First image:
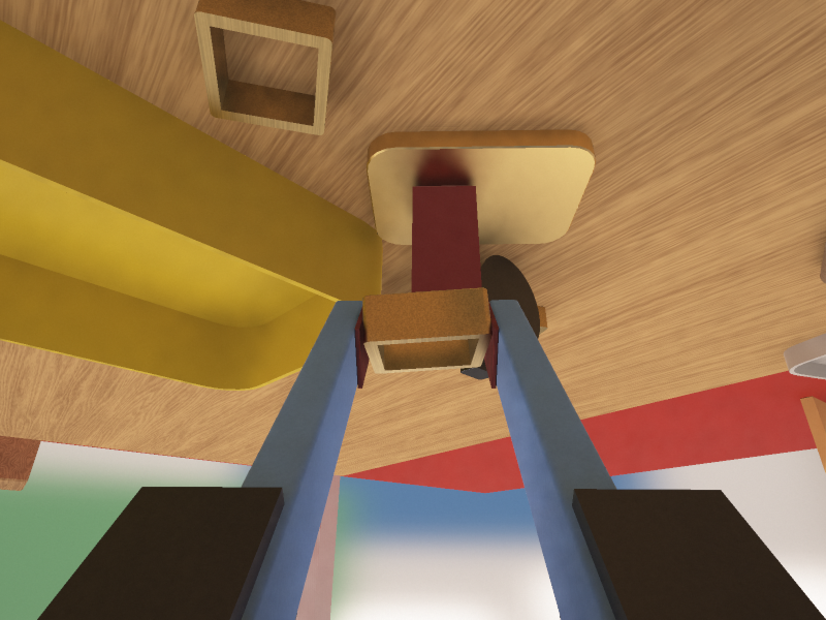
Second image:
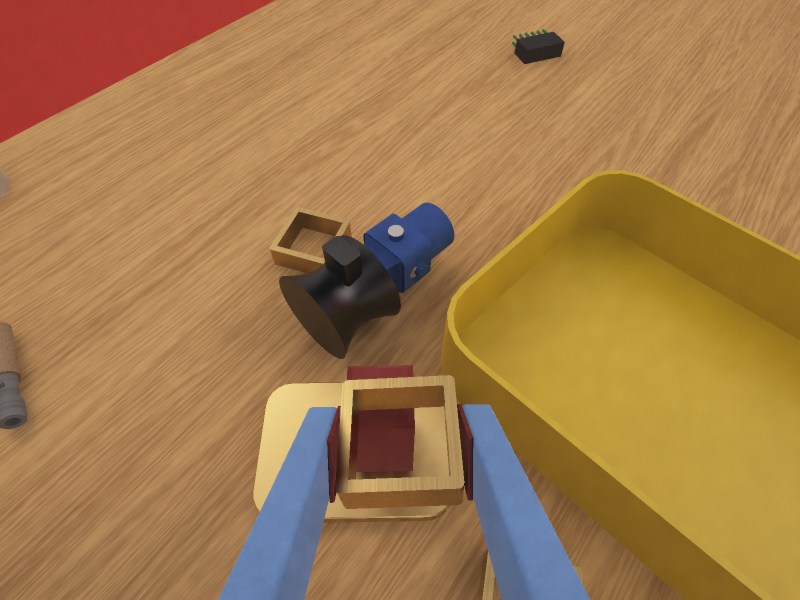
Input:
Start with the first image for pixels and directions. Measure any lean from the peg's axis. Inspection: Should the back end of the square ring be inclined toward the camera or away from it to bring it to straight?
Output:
The back end should be inclined 6° toward the camera.
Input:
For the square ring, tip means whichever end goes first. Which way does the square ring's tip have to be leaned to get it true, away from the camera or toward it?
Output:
Away
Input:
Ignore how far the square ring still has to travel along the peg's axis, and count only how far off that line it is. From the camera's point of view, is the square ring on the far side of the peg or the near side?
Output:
The near side
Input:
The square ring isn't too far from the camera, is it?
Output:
No, it isn't.
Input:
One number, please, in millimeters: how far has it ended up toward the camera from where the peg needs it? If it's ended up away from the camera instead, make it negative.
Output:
+19.9 mm
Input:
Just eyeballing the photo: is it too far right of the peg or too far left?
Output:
It's too far left.
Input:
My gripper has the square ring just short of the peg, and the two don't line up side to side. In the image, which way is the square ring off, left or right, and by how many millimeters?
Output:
Left, 6.4 mm
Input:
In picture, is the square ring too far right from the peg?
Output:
No
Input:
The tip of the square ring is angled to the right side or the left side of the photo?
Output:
It is angled to the left side.
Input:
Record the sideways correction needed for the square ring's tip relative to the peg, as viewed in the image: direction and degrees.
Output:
Right, 4°
